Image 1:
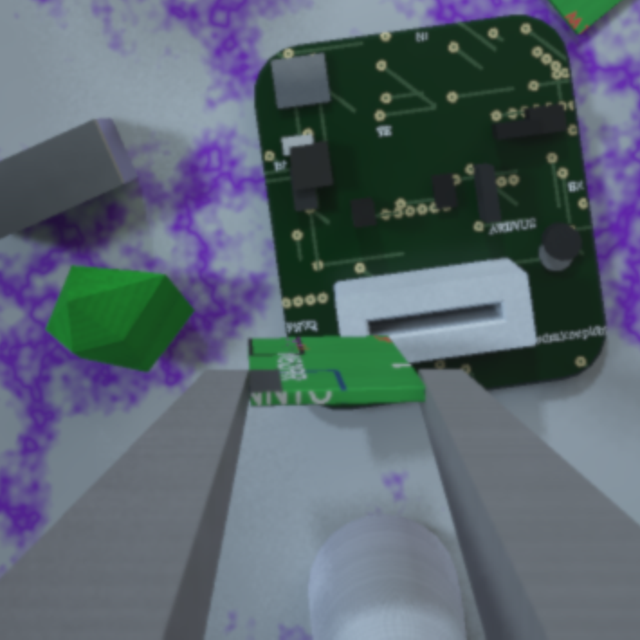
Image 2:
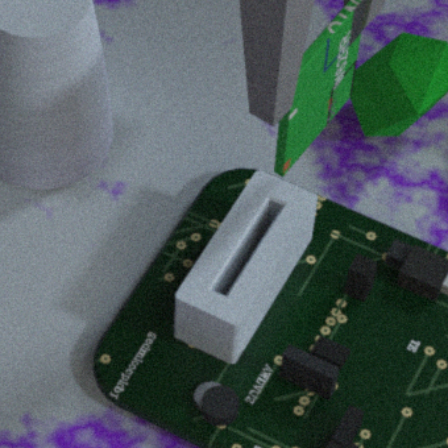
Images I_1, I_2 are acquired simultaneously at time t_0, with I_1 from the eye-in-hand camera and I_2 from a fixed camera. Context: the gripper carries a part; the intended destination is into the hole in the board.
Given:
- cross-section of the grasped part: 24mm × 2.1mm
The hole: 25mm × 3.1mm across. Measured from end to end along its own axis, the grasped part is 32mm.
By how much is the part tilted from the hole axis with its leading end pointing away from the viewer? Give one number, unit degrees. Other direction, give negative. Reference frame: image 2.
5

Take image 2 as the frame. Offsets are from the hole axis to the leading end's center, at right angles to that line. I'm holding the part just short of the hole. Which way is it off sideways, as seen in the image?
Right.
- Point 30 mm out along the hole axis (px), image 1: (461, 369)
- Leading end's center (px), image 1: (318, 342)
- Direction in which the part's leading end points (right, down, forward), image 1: [-0.09, 0.04, 1.00]
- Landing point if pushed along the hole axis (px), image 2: (307, 174)
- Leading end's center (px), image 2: (313, 133)
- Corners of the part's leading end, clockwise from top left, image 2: (342, 91), (351, 96), (282, 178), (273, 172)

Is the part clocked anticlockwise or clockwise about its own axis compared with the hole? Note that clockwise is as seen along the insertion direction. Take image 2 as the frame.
Clockwise

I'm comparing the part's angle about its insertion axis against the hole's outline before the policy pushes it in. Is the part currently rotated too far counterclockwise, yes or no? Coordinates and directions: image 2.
No.
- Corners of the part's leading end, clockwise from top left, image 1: (247, 337), (388, 335), (388, 347), (247, 350)
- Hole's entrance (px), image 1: (436, 321)

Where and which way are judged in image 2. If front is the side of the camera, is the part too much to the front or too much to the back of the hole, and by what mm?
Too much to the back, 19 mm.
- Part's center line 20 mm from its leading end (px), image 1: (330, 373)
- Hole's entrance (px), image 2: (248, 245)
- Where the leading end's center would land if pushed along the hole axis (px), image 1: (318, 324)
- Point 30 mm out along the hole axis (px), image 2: (257, 149)

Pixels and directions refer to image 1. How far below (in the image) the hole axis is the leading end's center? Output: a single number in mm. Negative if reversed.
1

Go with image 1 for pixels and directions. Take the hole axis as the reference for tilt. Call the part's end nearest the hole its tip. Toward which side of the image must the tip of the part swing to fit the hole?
Right
